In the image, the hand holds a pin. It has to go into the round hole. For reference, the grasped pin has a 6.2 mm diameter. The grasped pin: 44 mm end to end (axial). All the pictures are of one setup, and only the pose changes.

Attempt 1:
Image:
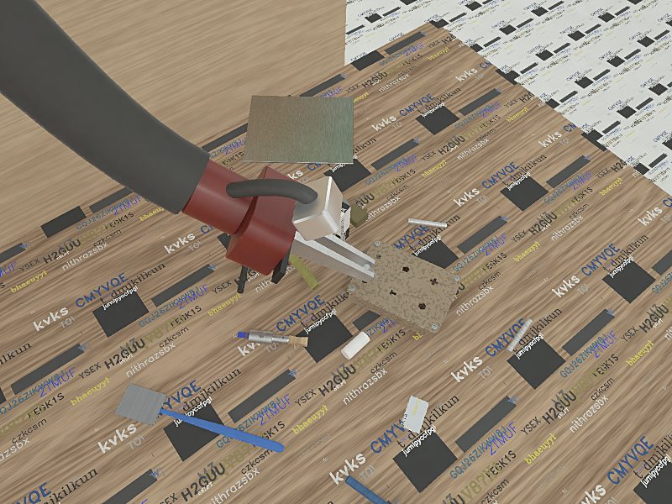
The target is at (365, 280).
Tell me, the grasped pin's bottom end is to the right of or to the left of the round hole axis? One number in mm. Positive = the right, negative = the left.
10.0
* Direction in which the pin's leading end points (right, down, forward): [0.26, 0.28, 0.92]

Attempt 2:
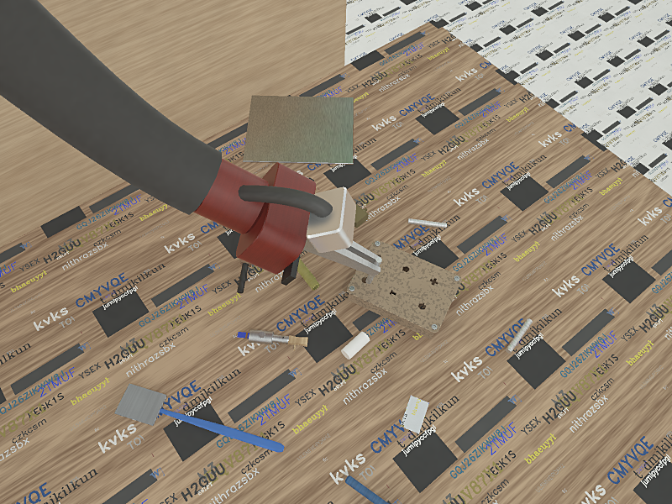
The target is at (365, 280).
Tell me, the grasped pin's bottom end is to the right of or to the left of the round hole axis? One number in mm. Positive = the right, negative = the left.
3.6
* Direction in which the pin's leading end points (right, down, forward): [-0.18, 0.53, 0.83]

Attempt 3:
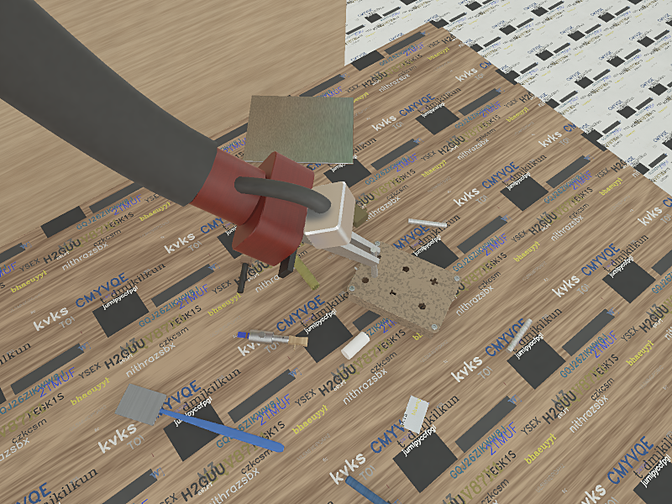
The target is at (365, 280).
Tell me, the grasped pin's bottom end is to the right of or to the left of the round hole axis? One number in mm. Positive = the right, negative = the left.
8.8
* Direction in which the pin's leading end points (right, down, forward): [0.07, 0.60, 0.80]

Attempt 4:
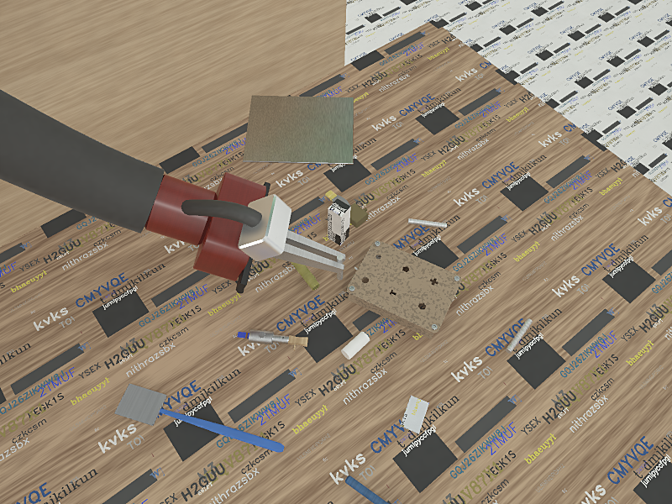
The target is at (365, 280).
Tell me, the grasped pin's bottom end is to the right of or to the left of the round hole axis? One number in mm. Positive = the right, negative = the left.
-26.5
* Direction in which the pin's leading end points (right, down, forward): [0.00, 0.49, 0.87]

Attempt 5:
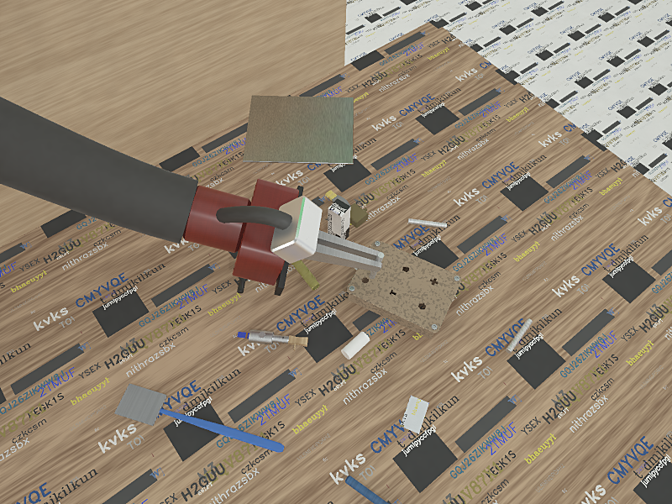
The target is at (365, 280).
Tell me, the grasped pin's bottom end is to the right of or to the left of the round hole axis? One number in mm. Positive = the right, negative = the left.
6.5
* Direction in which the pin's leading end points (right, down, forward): [-0.14, 0.51, 0.85]

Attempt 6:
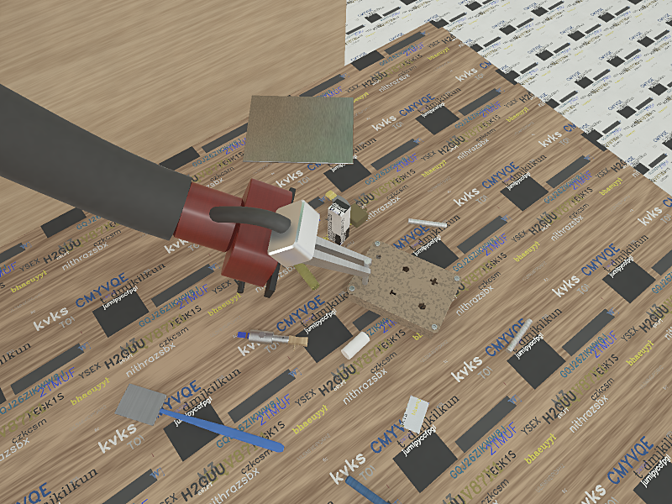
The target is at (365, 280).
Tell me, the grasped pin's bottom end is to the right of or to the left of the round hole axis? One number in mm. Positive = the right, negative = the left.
-0.1
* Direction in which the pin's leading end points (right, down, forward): [-0.01, 0.52, 0.86]
